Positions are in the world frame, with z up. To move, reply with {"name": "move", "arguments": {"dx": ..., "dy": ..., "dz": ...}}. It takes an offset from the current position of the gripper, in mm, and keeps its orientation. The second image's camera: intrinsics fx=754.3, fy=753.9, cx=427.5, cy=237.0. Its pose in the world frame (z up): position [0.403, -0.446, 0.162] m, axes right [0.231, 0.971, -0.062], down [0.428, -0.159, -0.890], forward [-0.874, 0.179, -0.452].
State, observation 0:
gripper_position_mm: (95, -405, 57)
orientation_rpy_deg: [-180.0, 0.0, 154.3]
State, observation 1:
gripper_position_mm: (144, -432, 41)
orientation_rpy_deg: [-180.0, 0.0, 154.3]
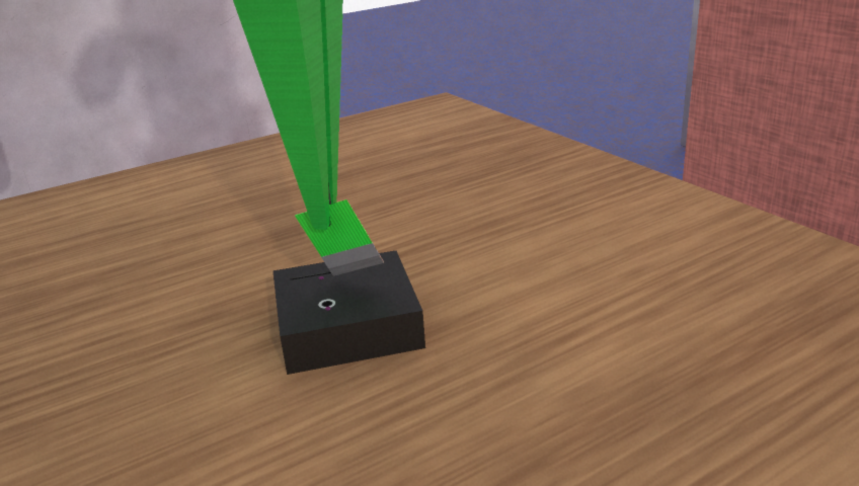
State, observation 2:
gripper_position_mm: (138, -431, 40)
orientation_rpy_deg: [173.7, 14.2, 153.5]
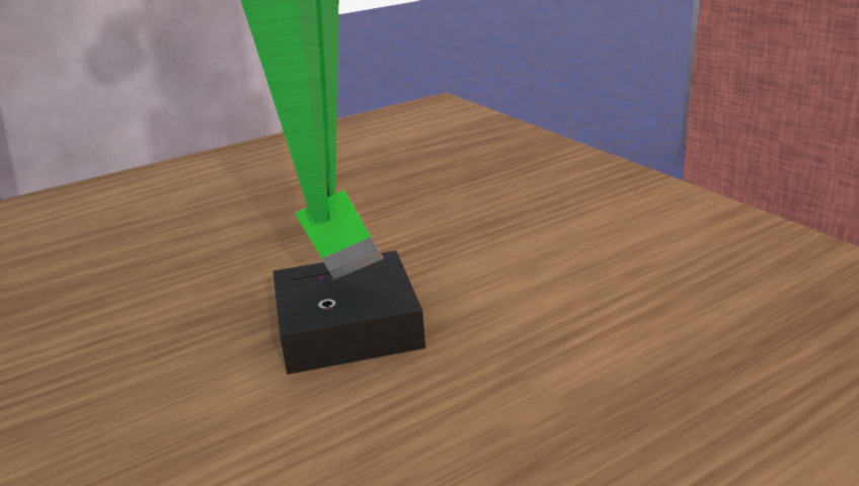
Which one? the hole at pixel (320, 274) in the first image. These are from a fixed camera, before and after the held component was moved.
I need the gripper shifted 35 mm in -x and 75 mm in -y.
{"name": "move", "arguments": {"dx": -35, "dy": -75, "dz": 0}}
